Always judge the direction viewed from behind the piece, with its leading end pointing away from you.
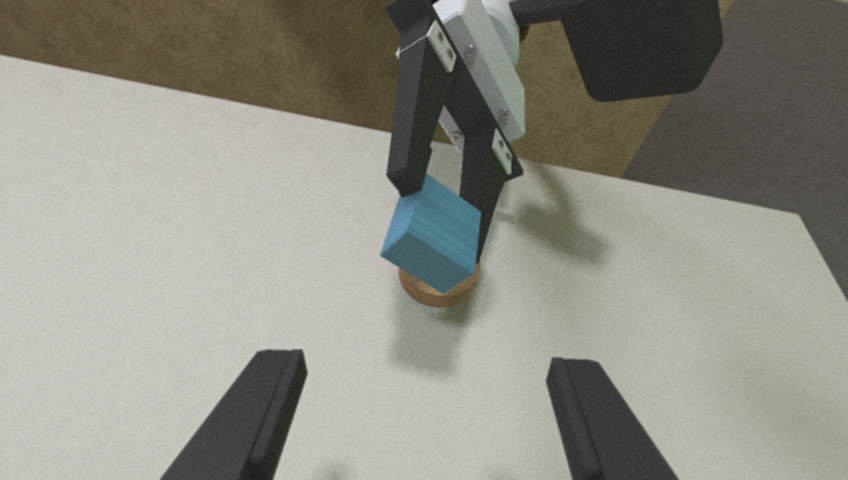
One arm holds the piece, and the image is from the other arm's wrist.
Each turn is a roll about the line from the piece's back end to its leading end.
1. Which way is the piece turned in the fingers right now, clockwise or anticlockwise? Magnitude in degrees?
20 degrees clockwise
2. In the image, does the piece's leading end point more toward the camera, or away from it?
toward
